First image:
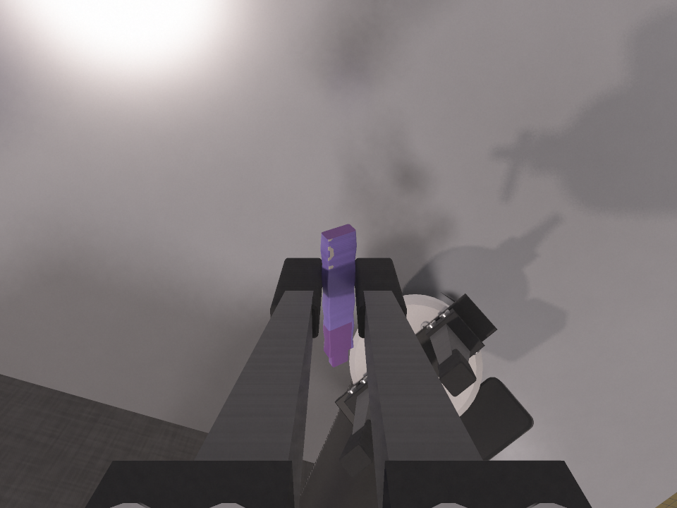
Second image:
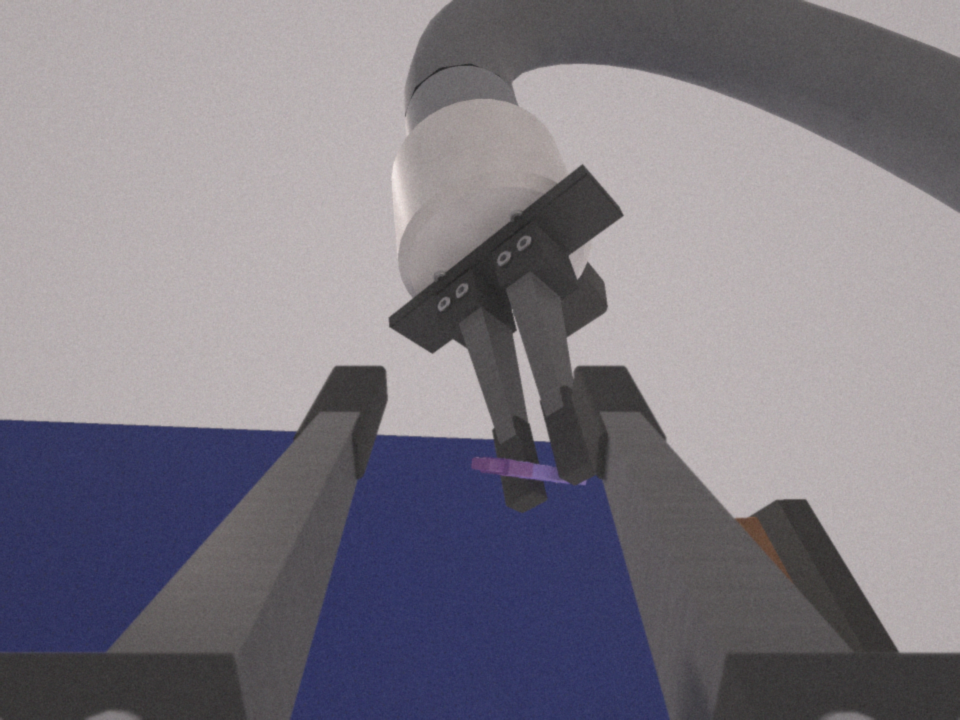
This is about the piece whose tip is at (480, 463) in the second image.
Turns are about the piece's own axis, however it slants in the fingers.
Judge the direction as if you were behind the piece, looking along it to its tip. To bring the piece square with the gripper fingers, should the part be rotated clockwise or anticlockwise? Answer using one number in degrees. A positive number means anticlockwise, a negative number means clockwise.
-30
